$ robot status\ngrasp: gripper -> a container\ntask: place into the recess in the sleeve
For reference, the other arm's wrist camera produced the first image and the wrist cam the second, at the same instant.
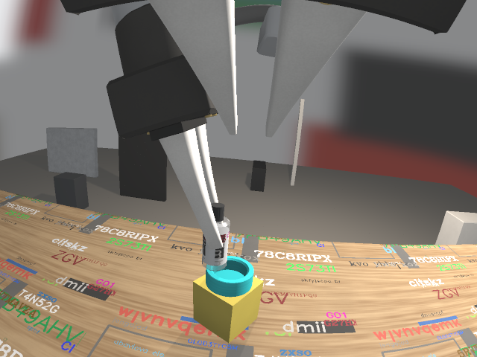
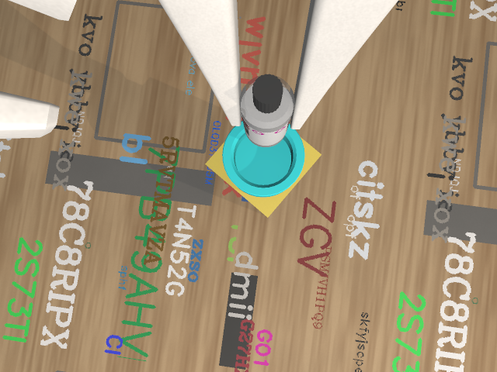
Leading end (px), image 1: (214, 265)
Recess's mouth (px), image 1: (230, 268)
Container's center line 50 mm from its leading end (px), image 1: (217, 212)
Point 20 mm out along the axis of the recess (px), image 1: (231, 248)
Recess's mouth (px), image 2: (263, 154)
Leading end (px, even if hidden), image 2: (265, 127)
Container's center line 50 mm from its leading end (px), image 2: (267, 95)
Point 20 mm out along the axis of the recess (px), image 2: (263, 147)
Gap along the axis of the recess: 1.3 mm
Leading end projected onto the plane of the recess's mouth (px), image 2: (265, 127)
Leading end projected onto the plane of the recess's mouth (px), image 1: (214, 266)

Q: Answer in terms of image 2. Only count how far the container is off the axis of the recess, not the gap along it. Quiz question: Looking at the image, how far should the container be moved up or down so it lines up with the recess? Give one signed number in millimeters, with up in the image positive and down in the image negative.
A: -13.8 mm

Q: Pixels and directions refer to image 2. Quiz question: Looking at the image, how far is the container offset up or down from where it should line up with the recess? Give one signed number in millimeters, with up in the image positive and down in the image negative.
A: +13.8 mm

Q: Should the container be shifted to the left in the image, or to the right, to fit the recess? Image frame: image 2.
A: It should be shifted to the left.

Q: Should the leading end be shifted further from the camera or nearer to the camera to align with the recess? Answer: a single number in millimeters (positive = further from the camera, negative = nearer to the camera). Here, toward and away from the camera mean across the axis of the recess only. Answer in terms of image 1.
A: -0.7

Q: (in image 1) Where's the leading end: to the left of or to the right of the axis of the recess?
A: Left

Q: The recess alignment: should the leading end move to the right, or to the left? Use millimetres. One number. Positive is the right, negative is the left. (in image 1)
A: 13.8
